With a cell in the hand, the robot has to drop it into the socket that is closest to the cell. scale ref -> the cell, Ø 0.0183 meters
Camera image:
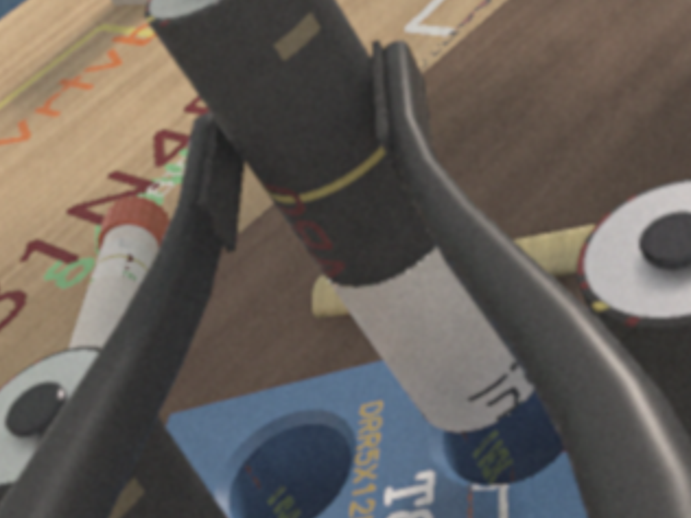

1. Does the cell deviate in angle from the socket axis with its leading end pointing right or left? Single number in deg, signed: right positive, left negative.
5
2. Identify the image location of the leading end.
(481, 373)
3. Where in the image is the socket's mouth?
(505, 419)
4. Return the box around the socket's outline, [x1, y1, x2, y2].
[438, 365, 573, 478]
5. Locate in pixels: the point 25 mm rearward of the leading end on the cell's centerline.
(391, 236)
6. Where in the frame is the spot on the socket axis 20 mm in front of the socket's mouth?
(450, 311)
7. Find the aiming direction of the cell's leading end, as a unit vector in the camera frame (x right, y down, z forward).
[0.47, 0.77, 0.43]
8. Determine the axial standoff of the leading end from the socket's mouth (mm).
8.8
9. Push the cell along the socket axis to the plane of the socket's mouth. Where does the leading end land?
(504, 420)
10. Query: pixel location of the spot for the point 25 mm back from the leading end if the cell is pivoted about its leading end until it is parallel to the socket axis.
(408, 229)
